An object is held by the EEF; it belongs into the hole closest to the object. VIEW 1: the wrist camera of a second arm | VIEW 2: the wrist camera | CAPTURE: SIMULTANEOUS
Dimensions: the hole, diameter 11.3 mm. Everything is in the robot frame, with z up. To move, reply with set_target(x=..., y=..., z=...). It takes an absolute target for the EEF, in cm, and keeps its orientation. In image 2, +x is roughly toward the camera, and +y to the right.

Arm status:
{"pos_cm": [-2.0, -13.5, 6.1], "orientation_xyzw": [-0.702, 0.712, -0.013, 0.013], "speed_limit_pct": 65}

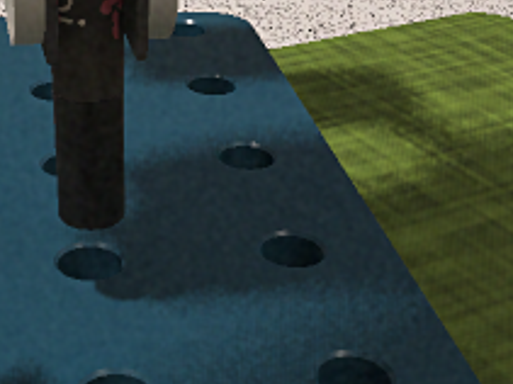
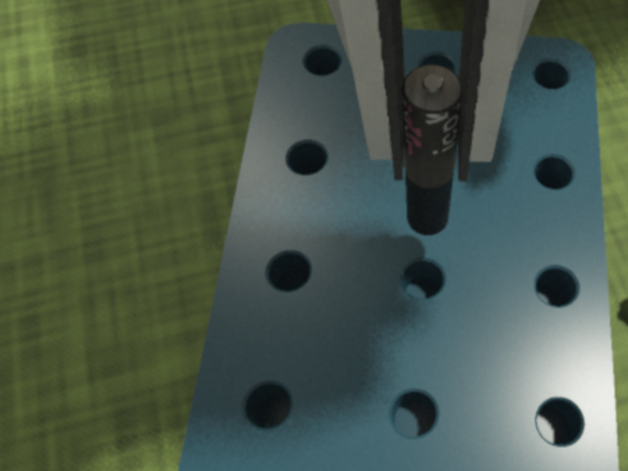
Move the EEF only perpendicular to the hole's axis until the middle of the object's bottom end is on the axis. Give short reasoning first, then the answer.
Now at [-2.0, -13.5, 6.1]
Move by [1.0, -0.1, 0.0]
x: -2.0 + 1.0 = -1.0
y: -13.5 - 0.1 = -13.6
z: 6.1 + 0.0 = 6.1
=> set_target(x=-1.0, y=-13.6, z=6.1)
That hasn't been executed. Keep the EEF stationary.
set_target(x=-2.0, y=-13.5, z=6.1)
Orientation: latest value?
[-0.702, 0.712, -0.013, 0.013]
